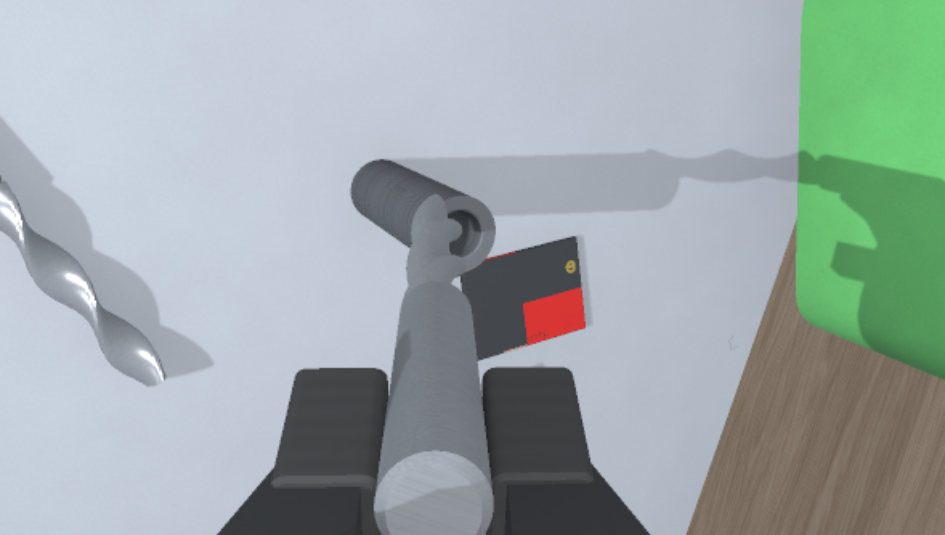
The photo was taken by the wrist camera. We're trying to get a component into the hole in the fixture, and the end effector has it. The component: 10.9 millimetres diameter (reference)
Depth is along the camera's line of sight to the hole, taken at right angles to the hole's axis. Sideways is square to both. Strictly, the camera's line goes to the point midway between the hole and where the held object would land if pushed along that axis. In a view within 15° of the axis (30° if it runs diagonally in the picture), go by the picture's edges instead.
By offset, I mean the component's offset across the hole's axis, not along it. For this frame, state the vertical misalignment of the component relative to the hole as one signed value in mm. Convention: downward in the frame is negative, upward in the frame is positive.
+1 mm

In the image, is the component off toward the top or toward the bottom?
Top

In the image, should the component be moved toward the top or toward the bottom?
Bottom

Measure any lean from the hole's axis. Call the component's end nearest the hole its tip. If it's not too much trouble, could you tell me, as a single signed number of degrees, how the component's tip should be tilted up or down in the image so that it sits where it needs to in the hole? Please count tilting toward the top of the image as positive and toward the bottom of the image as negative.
-11°

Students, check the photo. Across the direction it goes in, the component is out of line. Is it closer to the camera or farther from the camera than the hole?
Closer

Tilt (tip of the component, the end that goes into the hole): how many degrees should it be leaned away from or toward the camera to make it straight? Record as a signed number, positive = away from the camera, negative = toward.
-17°

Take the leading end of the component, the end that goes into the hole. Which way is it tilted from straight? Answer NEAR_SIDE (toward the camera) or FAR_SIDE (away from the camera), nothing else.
FAR_SIDE
